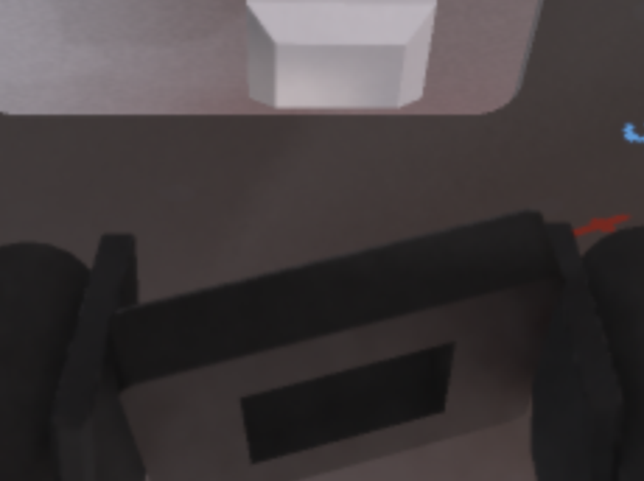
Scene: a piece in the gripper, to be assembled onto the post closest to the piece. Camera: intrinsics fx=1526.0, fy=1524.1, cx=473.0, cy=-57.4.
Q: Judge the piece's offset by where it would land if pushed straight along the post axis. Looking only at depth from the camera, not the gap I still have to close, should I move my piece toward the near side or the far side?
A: Toward the near side.
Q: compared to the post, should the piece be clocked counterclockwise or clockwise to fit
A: clockwise
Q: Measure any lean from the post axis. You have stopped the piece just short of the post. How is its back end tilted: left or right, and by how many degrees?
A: Right, 13°
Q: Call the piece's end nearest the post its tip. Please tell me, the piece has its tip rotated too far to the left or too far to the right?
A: Too far to the left.
